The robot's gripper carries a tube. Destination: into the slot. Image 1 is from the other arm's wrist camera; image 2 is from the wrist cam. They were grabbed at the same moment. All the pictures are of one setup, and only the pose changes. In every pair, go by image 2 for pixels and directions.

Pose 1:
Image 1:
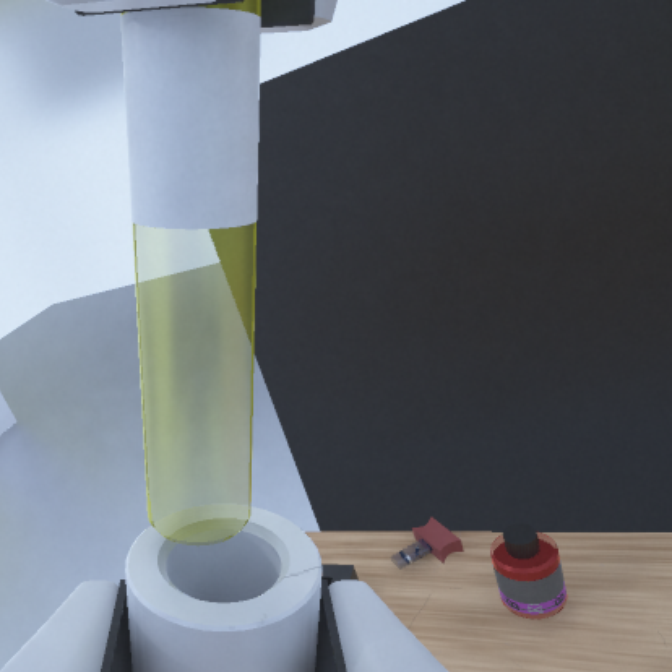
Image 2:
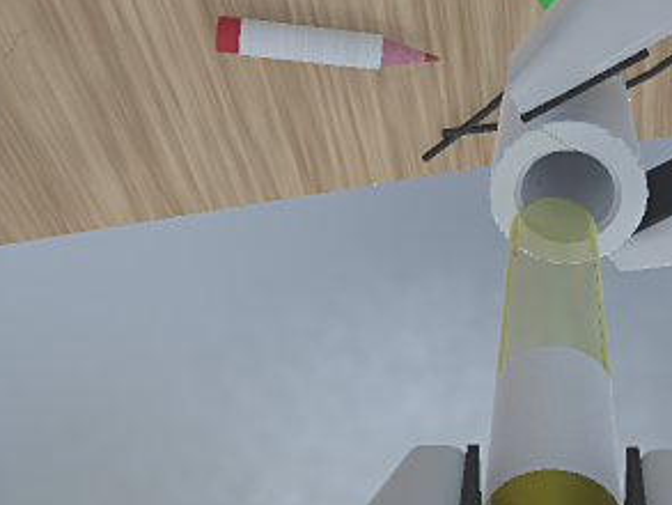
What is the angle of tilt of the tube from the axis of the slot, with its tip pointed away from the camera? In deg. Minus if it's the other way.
0
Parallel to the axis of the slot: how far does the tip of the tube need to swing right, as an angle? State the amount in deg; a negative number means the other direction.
0
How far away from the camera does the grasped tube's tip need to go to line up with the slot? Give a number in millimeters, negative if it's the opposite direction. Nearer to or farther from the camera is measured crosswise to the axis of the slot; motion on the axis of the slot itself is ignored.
-4.9
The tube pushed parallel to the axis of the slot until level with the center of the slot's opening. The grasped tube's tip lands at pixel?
[553, 223]

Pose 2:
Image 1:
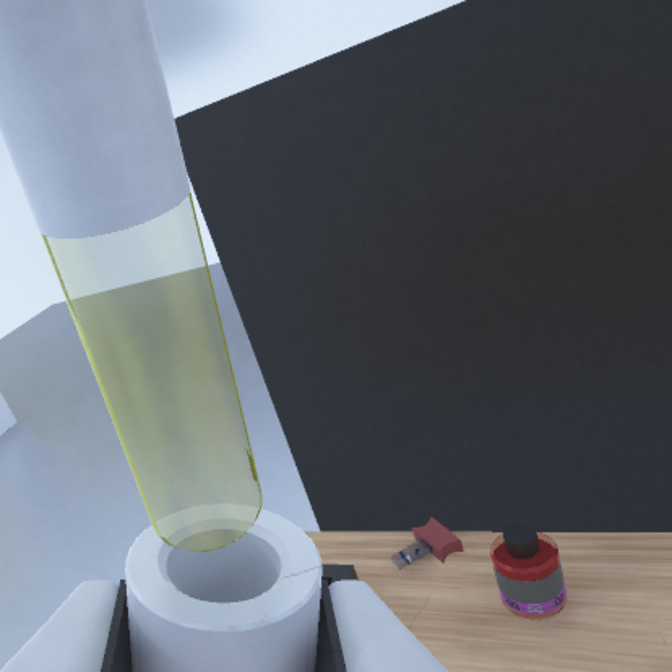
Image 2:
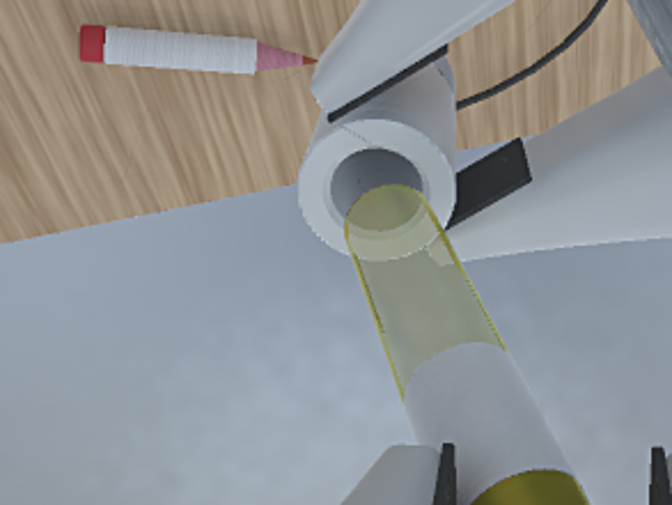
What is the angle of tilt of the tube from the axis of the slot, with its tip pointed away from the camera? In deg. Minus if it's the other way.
-1
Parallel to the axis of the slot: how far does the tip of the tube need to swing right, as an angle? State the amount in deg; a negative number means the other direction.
17
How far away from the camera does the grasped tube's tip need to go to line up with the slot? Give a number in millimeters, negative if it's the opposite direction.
-0.4
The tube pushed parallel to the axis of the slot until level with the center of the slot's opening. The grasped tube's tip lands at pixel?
[390, 197]

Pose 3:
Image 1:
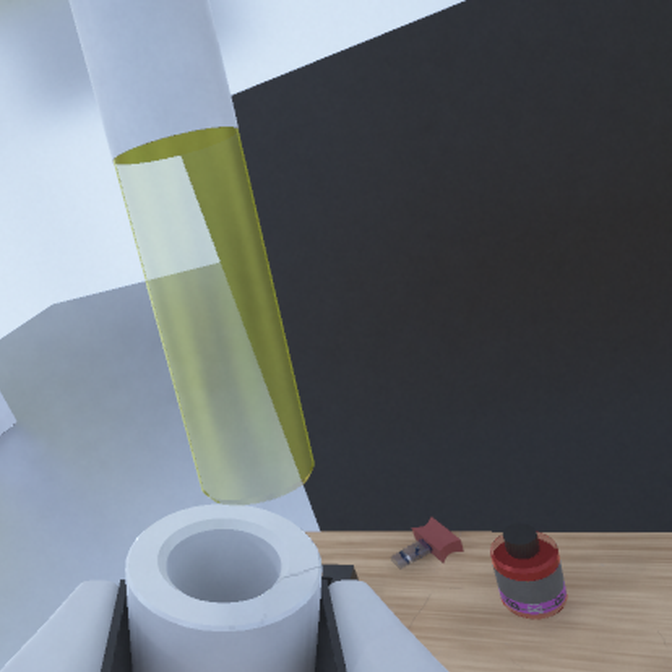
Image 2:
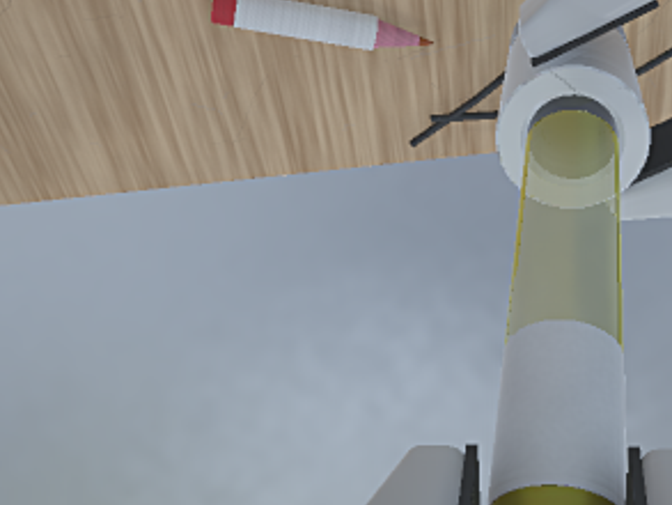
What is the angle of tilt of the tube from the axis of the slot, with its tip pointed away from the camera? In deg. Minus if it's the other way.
-17
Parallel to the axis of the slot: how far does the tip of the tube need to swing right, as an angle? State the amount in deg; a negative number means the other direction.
-3
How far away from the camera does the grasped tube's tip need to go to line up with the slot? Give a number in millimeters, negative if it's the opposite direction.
4.5
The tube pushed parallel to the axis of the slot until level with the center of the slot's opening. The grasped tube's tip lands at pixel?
[570, 113]

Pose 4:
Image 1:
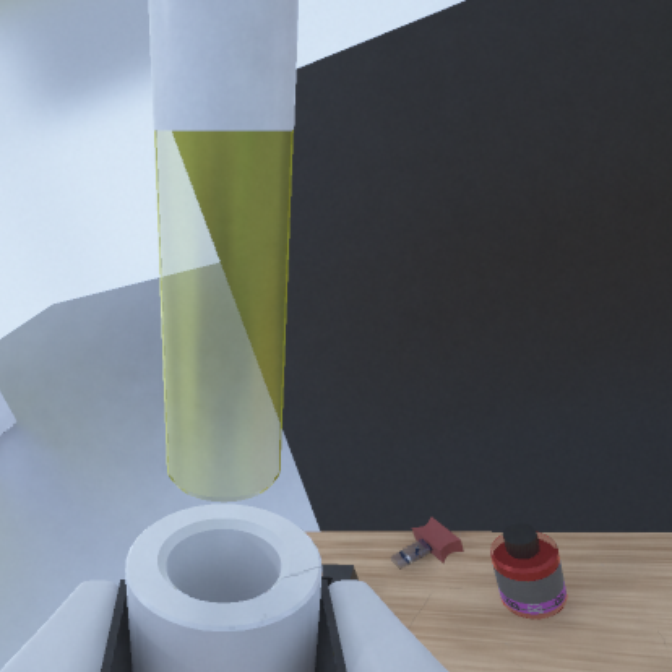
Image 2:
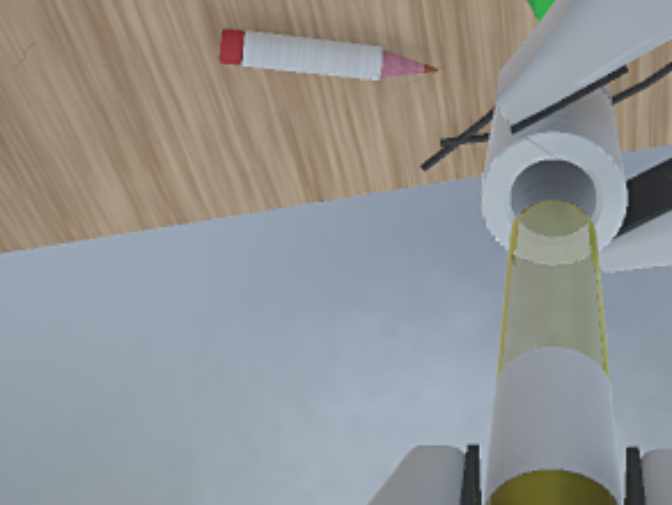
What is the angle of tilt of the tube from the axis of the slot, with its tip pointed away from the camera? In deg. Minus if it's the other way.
0
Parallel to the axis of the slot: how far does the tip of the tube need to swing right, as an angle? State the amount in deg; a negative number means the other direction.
0
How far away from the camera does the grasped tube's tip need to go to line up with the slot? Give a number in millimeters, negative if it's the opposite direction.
0.0
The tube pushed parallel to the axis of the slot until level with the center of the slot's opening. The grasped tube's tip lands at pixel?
[553, 201]

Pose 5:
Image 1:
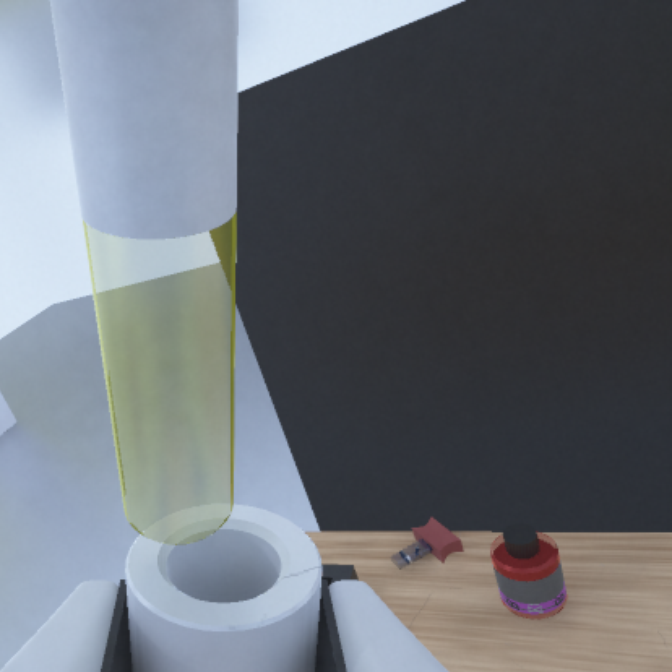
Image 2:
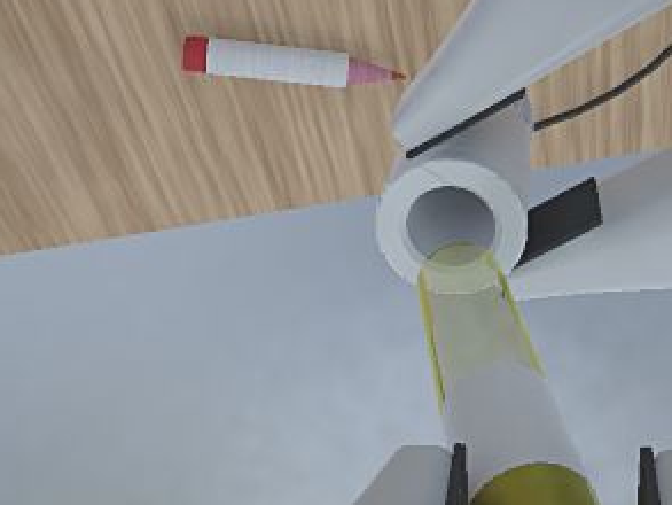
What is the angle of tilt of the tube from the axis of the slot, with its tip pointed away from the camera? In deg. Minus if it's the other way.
10
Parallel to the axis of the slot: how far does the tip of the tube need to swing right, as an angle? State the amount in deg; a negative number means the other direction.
11
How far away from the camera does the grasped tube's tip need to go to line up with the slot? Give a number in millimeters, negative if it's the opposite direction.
-4.6
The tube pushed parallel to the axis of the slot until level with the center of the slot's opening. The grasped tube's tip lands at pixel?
[463, 258]
